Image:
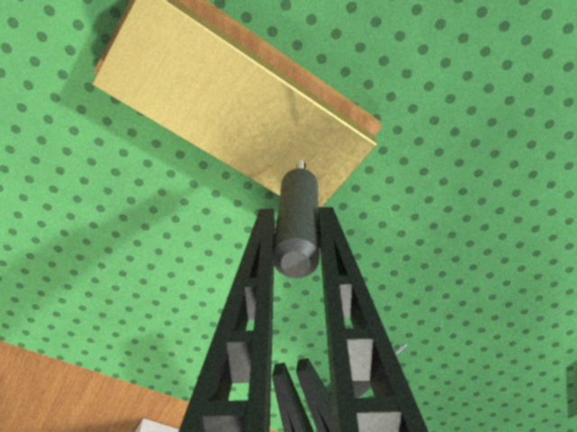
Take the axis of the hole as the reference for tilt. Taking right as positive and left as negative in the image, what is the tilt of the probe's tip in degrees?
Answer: 2°
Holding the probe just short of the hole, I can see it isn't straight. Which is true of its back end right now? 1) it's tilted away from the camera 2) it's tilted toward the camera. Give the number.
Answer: 2
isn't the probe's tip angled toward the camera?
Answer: no
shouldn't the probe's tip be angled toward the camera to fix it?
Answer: yes
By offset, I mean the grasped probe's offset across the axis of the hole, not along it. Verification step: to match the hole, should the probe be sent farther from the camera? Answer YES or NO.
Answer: YES
